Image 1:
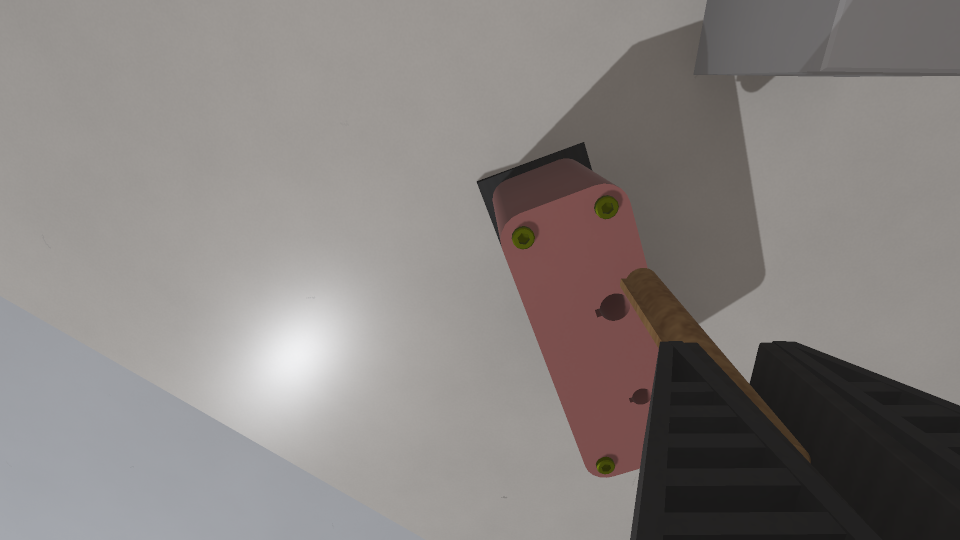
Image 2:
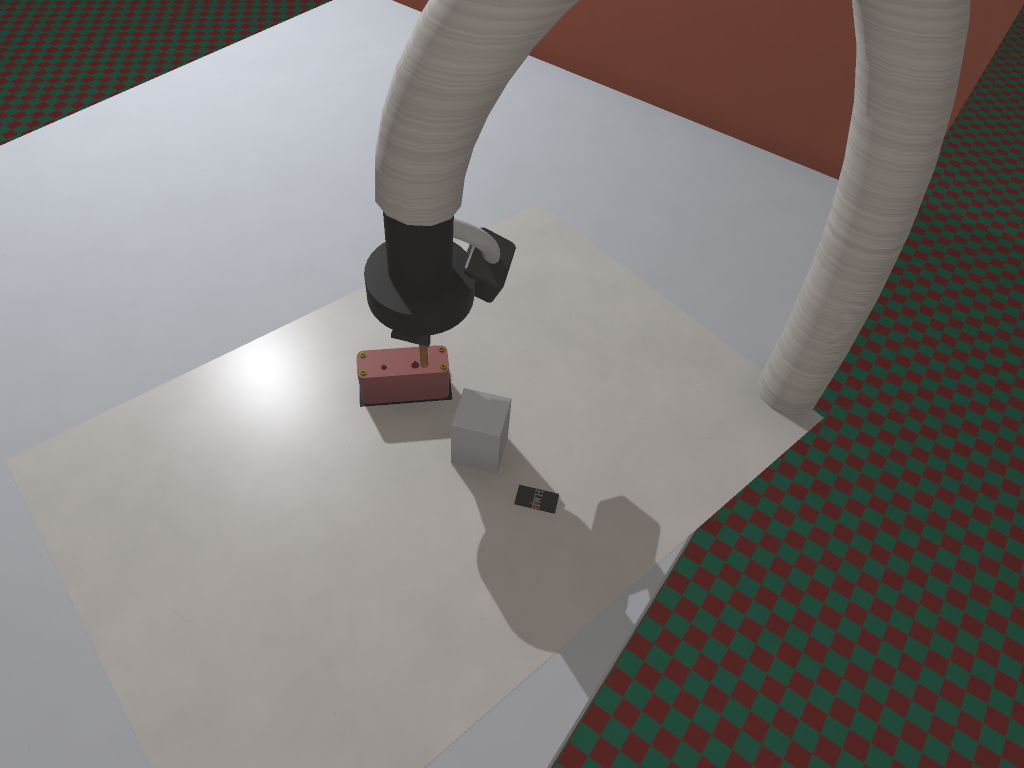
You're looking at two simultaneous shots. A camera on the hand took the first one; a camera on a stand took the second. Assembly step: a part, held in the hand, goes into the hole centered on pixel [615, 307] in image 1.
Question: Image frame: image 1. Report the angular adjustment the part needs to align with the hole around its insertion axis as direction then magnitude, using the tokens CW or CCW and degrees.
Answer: CCW 21

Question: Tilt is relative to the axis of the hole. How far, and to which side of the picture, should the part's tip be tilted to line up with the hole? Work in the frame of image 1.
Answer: 3° to the left

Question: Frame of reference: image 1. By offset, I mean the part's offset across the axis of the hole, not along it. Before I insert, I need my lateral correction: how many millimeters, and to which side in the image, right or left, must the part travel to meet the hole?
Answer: 3 mm, left

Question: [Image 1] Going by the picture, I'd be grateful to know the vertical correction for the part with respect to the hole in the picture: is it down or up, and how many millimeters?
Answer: Down, 10 mm
